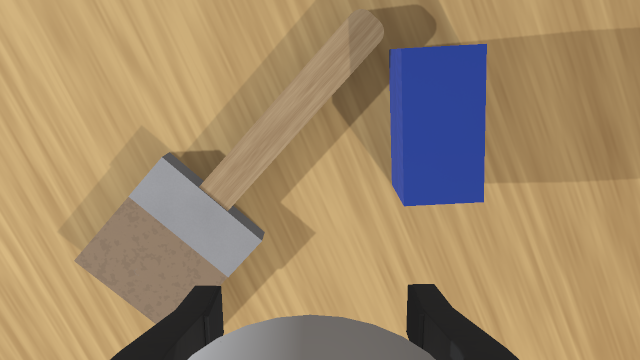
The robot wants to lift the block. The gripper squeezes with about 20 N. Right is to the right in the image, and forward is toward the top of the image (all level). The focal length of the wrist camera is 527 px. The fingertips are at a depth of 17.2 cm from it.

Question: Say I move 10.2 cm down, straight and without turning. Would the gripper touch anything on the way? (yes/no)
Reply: yes

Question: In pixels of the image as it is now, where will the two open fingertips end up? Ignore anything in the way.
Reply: [257, 216] and [374, 215]

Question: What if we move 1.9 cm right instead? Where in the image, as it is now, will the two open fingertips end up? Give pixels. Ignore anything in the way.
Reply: [280, 309] and [464, 308]

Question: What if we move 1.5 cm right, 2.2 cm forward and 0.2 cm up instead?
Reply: [266, 247] and [459, 246]
